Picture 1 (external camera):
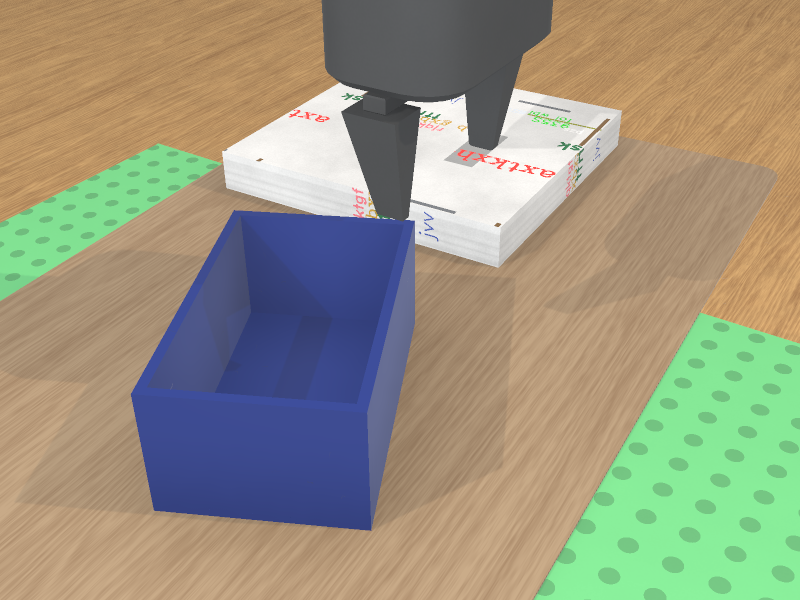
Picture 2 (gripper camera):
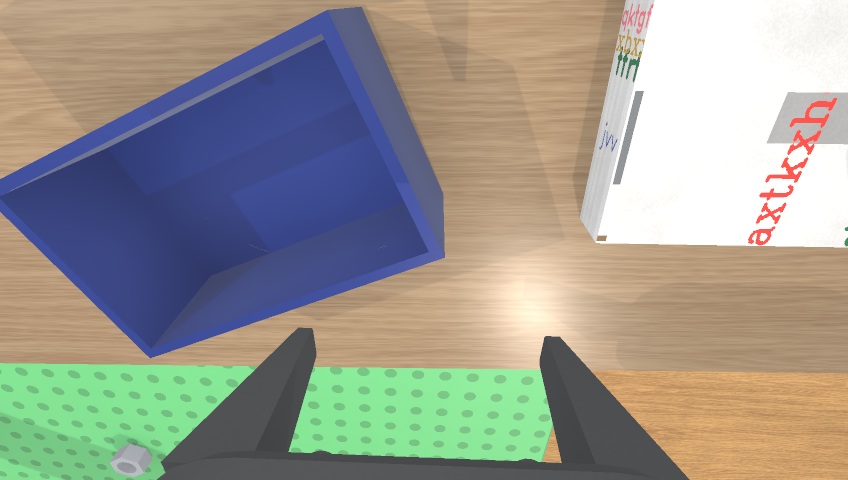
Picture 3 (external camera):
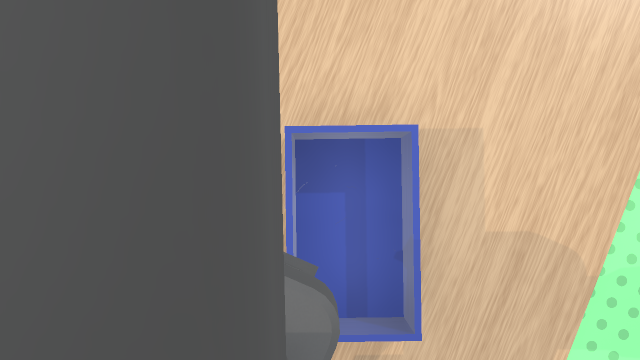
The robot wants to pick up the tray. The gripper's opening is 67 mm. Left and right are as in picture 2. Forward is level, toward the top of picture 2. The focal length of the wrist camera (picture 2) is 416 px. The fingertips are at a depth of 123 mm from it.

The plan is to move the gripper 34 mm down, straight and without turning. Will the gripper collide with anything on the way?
Yes

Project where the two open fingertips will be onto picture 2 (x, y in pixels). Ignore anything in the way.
[338, 276] and [521, 281]
